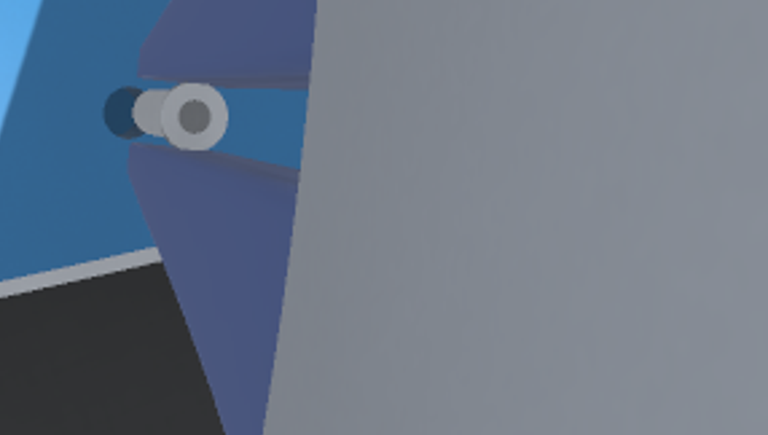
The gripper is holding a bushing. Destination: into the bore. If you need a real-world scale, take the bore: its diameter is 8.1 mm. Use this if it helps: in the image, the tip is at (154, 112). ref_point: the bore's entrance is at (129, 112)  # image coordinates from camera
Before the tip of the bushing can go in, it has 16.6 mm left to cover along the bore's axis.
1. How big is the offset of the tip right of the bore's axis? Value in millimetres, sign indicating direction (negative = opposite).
+0.5

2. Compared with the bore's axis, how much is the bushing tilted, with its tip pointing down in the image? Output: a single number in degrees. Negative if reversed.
0

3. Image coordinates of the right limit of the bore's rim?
(154, 113)

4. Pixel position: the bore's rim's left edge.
(103, 112)

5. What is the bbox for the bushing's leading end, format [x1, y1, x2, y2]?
[133, 89, 176, 134]

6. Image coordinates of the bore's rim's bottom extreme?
(128, 139)

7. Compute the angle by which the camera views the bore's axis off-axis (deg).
11

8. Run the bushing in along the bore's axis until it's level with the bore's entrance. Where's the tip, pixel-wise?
(132, 109)
